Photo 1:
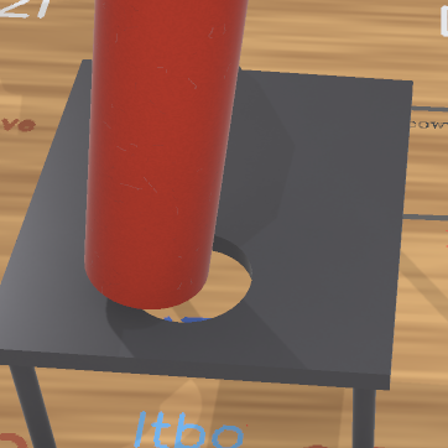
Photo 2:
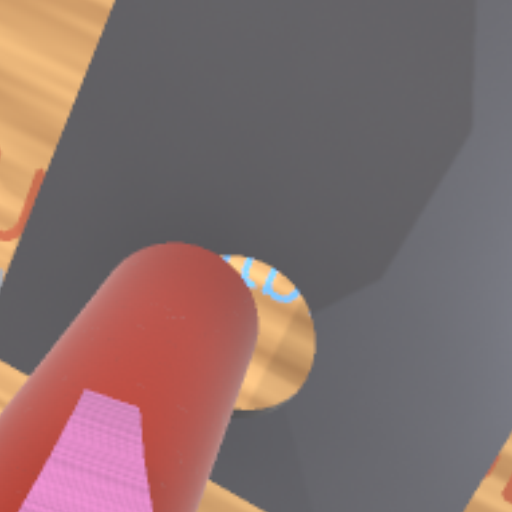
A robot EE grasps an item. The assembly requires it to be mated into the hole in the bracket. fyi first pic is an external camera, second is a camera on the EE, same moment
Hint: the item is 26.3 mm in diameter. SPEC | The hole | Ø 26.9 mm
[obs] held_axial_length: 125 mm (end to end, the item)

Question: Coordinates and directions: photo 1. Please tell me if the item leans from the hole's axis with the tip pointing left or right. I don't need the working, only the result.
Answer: left

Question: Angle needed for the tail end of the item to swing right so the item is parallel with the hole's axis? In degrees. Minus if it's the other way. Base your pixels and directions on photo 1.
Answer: -9.7

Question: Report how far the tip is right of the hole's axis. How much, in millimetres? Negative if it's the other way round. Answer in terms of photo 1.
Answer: -8.9

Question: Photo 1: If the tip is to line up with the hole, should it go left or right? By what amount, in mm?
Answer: 8.9 mm right
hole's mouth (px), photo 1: (190, 276)
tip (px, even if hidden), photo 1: (146, 270)
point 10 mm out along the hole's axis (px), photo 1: (185, 243)
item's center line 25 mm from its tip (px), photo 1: (154, 185)
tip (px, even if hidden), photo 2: (178, 319)
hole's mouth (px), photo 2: (233, 338)
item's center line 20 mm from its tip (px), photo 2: (157, 358)
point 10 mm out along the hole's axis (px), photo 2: (215, 353)
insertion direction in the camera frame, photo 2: [0.35, -0.30, 0.89]
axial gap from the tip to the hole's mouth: 2.1 mm
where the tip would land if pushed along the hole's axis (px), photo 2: (182, 317)
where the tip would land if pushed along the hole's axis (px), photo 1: (147, 276)

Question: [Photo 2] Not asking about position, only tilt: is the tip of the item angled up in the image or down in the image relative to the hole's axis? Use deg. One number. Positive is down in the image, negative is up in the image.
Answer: -3.4

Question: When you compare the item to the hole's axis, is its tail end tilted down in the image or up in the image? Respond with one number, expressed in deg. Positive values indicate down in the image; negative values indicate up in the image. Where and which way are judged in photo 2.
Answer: +3.4

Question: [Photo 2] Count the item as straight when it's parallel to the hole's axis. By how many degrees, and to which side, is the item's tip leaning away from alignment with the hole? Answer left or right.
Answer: 9.3 degrees, left

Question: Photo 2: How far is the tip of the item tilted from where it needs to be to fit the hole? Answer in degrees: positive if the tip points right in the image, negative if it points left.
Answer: -9.3°
